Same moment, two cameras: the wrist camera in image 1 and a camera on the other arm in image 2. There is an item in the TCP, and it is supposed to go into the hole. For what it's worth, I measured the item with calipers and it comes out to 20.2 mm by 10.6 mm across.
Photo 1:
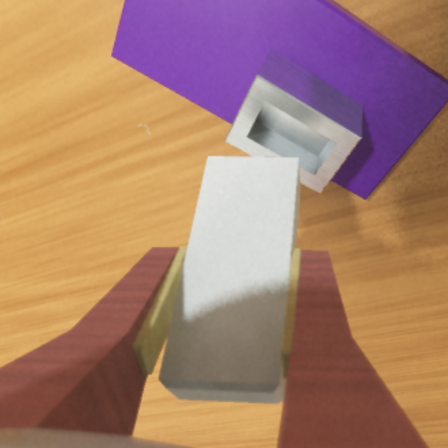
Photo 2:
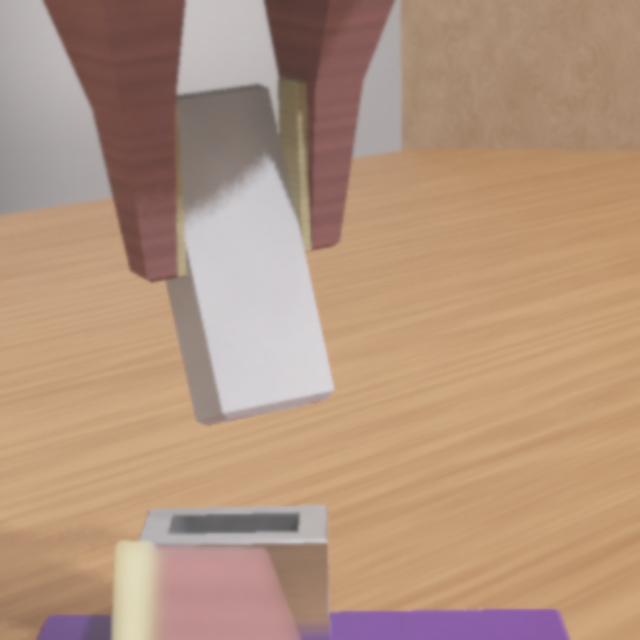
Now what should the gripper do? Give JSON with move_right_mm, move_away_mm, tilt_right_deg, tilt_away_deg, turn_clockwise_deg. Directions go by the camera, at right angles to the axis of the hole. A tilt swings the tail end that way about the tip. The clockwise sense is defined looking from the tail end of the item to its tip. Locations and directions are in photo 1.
{"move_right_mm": 5.9, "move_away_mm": -0.4, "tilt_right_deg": -8, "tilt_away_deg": -16, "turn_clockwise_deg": 30}
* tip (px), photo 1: [256, 169]
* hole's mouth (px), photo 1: [291, 140]
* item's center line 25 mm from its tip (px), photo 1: [243, 262]
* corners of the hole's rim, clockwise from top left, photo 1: [265, 101], [336, 143], [314, 175], [246, 137]
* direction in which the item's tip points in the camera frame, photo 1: [0.05, -0.86, 0.51]
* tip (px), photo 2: [266, 412]
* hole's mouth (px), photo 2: [234, 523]
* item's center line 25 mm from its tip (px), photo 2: [233, 261]
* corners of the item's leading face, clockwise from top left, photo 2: [206, 426], [228, 419], [326, 399], [302, 406]
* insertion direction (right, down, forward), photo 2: [0.06, 0.95, 0.30]
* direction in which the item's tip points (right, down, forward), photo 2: [0.22, 0.98, 0.03]
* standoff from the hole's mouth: 18.1 mm
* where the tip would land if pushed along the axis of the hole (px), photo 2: [269, 520]
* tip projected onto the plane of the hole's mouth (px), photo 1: [269, 133]

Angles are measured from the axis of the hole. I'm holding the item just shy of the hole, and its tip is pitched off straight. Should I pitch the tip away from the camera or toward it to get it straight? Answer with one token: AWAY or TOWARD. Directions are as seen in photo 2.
AWAY
